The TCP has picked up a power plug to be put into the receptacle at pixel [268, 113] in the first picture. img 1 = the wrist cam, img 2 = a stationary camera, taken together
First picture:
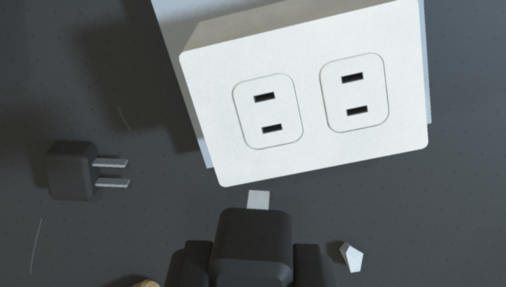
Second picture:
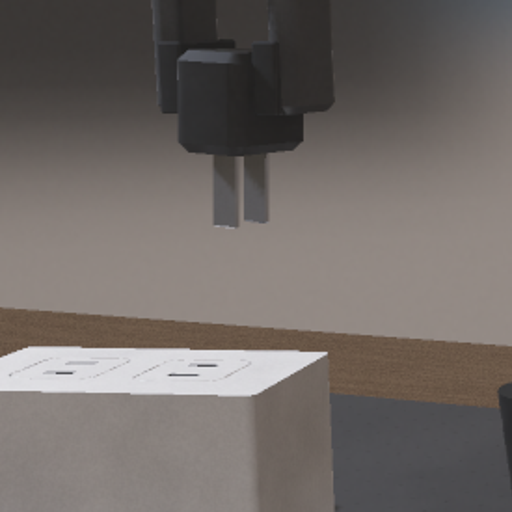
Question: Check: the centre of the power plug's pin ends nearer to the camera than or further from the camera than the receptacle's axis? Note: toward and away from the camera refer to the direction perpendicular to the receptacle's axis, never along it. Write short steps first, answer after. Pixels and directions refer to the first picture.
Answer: The first picture: leading end at (258, 208), receptacle at (268, 113)
The second picture: leading end at (241, 224), receptacle at (193, 370)
Let g be the gap along the axis, d the offset away from the first picture's camera, and s the offset to the right in the first picture
s ≈ -3.4 mm
In the first picture it looks 30.1 mm out along the axis: 0.4 g + 0.92 d + 0.02 s = 30.1
In the second picture it looks 34.9 mm out along the axis: 0.98 g + 0.15 d + 0.1 s = 34.9
Solving: g = 33.1 mm, d = 18.4 mm
Answer: Further

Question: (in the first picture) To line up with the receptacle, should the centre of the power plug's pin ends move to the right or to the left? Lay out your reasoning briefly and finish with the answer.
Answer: Leading end at (258, 208), receptacle at (268, 113)
Gap along the axis ≈ 33.0 mm
Pushed straight in, it lands at (259, 158)
Its miss has a component of 9.1 px to the left
Scale that way ≈ 2.68 px/mm
Offset = 9.1 / 2.68 = 3.4 mm
Answer: Right

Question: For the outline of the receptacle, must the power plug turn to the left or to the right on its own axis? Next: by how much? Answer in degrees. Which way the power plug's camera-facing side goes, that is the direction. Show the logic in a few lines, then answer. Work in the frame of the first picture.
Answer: Across its leading end, its midline runs from (248, 208) to (268, 209)
Matched to the receptacle, that would run from (249, 210) to (268, 207)
So it's rolled about 15° to the right
Answer: Left, 15°

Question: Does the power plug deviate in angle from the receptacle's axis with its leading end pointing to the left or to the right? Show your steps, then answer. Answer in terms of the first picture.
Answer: Leading end at (258, 208)
30 mm back along its center line: (252, 277)
If it were straight, that would be at (258, 276)
The difference has a component of 6.0 px to the left
At about 3.87 px/mm, that's 6.0 / 3.87 = 1.6 mm
Its back end leans asin(1.6 / 30) = 3° that way, so its leading end points to the right
Answer: Right

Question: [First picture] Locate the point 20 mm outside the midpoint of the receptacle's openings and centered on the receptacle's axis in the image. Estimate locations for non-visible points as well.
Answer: (268, 137)

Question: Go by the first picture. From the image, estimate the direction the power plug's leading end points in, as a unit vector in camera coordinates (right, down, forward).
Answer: [0.08, -0.47, 0.88]

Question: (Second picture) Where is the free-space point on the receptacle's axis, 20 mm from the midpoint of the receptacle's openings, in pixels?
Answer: (189, 287)

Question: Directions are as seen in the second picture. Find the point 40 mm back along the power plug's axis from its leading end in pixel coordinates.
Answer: (241, 59)

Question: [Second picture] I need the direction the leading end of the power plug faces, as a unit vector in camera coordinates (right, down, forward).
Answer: [-0.04, 0.98, 0.20]

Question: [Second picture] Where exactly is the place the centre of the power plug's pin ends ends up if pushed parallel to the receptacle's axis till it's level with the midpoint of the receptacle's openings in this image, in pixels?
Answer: (248, 357)
